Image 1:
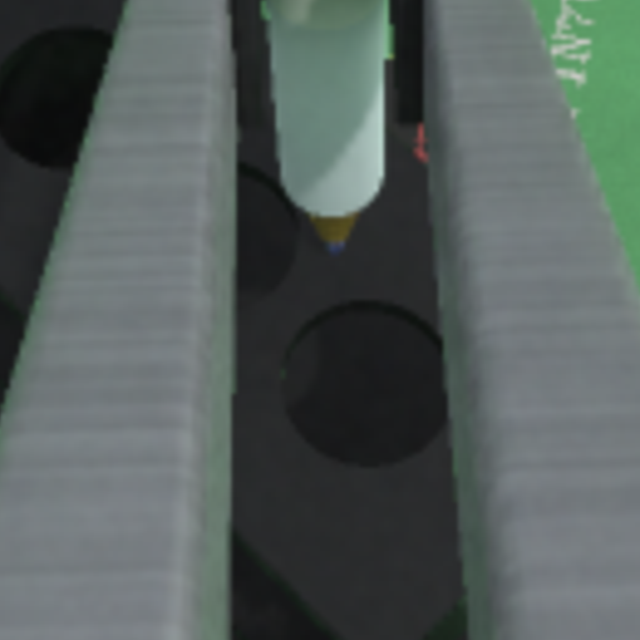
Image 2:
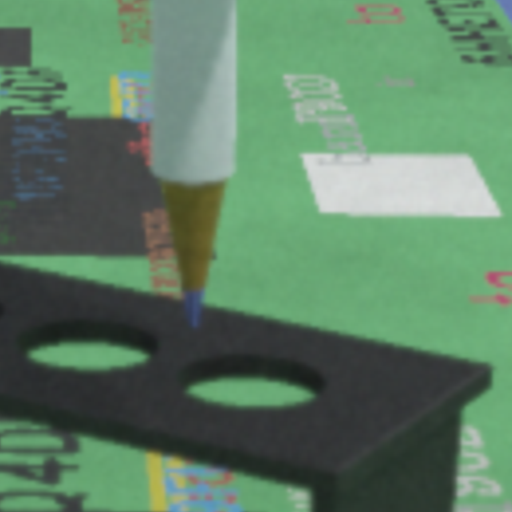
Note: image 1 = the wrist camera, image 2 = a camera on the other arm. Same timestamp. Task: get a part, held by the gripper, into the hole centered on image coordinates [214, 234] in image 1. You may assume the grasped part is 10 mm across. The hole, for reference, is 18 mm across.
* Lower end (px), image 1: (334,249)
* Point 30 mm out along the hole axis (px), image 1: (208,104)
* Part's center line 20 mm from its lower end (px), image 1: (331,168)
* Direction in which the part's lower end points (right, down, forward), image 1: [0.02, 0.51, 0.86]
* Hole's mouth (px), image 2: (88,343)
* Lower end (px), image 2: (193,325)
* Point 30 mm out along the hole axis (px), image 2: (93,104)
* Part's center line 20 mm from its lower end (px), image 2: (193,168)
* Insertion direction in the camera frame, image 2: [-0.03, 0.90, 0.43]
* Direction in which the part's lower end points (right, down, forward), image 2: [0.01, 0.90, 0.44]
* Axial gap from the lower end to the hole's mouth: 2.5 mm
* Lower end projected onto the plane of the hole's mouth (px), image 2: (192,344)
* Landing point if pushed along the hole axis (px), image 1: (334,259)
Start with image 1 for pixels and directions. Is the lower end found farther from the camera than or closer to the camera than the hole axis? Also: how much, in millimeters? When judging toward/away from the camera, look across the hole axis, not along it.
2.8 mm closer
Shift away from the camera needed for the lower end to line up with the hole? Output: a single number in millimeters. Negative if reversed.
2.8
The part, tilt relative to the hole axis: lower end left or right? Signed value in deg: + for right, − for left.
2
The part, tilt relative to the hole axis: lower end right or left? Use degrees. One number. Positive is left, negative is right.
-2
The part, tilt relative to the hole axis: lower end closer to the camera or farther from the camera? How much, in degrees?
1 degree farther
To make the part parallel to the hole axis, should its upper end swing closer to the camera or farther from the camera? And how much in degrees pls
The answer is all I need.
1 degree farther
